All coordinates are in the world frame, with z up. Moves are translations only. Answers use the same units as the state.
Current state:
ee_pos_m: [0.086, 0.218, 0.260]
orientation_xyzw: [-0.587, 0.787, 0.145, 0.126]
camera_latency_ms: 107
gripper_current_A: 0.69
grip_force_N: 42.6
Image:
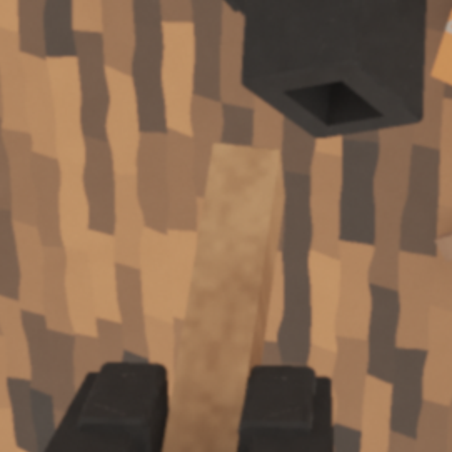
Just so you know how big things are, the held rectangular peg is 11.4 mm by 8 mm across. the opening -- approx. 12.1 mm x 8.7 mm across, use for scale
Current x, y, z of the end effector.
[0.086, 0.218, 0.260]
